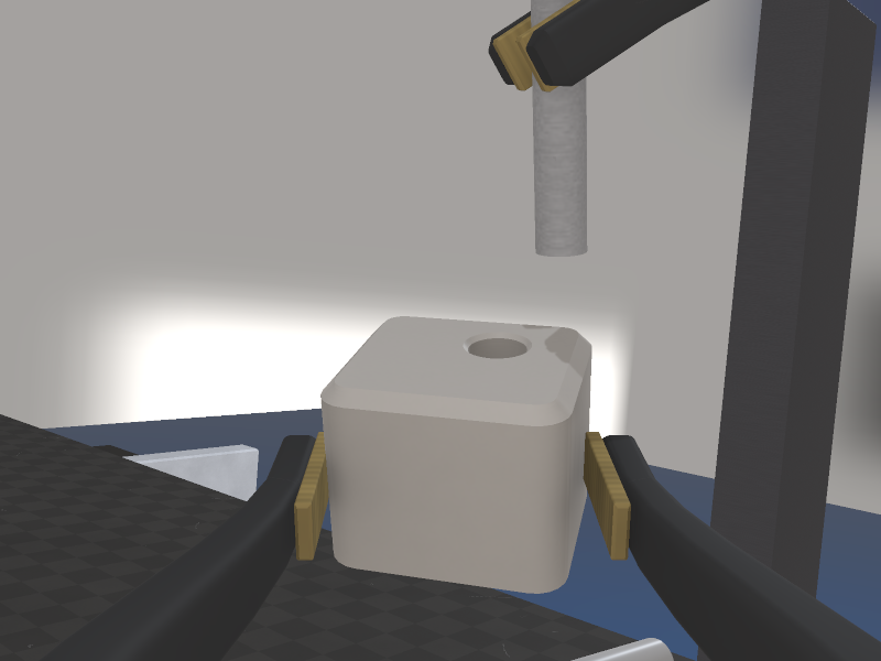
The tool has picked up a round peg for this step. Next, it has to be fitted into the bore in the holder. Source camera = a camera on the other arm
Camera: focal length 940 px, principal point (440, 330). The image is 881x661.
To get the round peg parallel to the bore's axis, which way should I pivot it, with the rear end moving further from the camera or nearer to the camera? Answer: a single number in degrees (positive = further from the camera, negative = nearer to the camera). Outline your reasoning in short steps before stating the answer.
Tip at (561, 251)
20 mm back along its center line: (559, 124)
If it were straight, that would be at (563, 125)
The difference has a component of 2.2 px further from the camera
At about 1.11 px/mm, that's 2.2 / 1.11 = 2.0 mm
Its rear end leans asin(2.0 / 20) = 6° that way, so its tip points nearer to the camera
So: -6
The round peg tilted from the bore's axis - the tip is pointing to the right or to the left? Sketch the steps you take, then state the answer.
Tip at (561, 251)
20 mm back along its center line: (559, 124)
If it were straight, that would be at (563, 125)
The difference has a component of 3.6 px to the left
At about 6.57 px/mm, that's 3.6 / 6.57 = 0.5 mm
Its rear end leans asin(0.5 / 20) = 1° that way, so its tip points to the right
So: right
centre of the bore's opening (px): (497, 344)
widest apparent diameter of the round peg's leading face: 52 px
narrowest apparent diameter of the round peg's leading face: 10 px
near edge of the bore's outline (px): (496, 356)
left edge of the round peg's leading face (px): (535, 252)
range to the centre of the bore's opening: 15.8 cm
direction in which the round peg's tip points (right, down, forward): [0.05, 0.96, 0.27]
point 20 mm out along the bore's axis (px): (496, 228)
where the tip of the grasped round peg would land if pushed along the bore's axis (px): (559, 344)
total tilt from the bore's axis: 6 degrees
